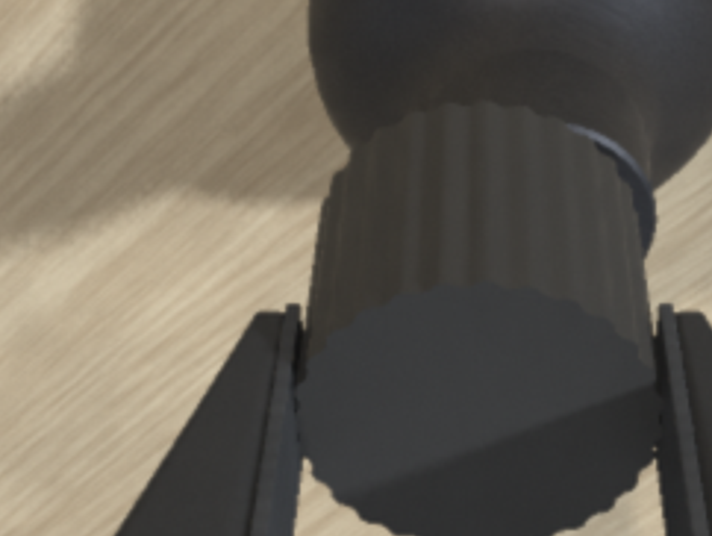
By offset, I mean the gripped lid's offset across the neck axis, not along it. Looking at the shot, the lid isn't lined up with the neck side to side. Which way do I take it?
Right

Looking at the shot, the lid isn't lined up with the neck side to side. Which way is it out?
Left

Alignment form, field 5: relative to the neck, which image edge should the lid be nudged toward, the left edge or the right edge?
Right edge

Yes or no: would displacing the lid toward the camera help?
No
